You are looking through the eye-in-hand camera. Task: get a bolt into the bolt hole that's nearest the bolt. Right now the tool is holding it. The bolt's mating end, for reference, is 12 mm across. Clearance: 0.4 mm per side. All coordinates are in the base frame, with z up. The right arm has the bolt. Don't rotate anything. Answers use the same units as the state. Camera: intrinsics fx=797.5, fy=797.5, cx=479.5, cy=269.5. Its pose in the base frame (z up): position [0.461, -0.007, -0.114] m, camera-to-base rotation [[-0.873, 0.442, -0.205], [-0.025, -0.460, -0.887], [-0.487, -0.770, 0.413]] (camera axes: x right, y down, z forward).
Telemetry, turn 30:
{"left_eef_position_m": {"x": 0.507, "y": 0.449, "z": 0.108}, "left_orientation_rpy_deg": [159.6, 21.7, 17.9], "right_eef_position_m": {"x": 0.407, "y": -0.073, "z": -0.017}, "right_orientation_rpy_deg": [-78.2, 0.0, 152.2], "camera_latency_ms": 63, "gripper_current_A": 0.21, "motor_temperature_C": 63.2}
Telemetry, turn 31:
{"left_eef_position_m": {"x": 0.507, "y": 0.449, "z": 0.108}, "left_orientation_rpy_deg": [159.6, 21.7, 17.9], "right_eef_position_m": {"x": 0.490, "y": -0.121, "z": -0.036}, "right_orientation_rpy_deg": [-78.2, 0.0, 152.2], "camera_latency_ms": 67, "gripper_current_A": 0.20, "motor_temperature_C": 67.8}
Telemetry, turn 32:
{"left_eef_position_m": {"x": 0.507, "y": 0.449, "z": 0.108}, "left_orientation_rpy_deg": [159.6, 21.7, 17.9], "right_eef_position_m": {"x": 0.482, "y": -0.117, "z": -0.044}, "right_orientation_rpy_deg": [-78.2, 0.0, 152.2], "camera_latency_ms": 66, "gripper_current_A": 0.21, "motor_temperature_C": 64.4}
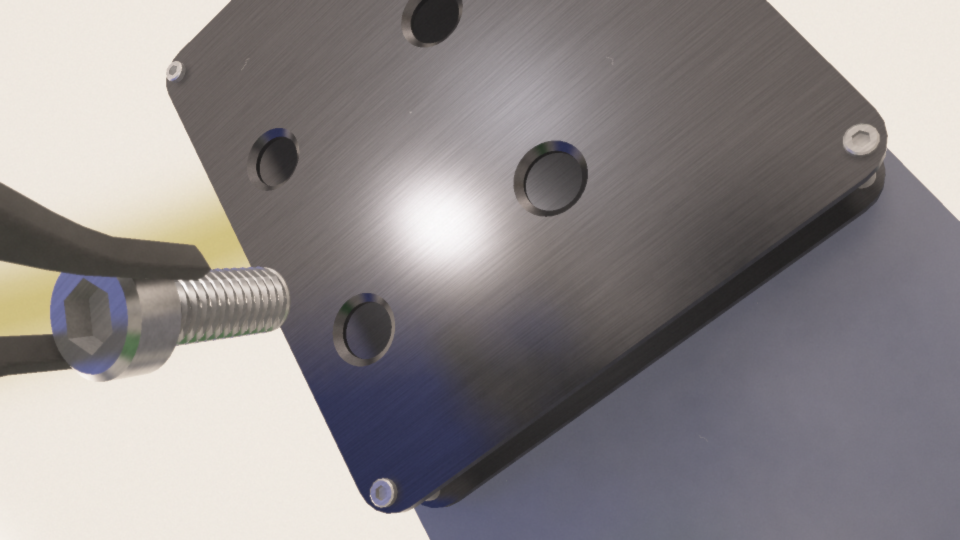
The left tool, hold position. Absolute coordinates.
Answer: {"x": 0.507, "y": 0.449, "z": 0.108}

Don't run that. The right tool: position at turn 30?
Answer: {"x": 0.407, "y": -0.073, "z": -0.017}

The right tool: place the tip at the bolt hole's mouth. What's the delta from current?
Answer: {"x": -0.014, "y": -0.034, "z": 0.002}
